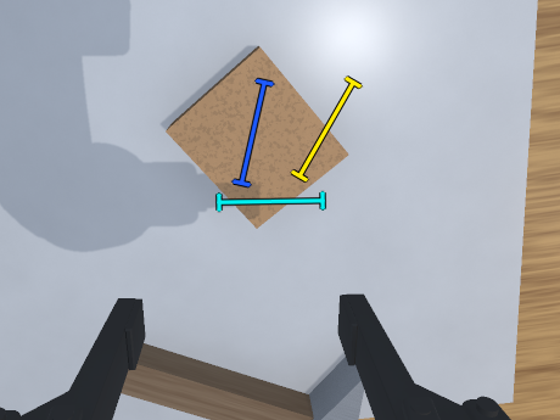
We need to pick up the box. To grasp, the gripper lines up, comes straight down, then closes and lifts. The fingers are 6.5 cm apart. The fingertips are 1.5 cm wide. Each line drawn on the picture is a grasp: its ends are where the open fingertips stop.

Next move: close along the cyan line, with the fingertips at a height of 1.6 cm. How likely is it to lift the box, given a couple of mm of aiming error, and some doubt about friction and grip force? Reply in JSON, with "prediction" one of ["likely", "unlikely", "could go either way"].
{"prediction": "unlikely"}
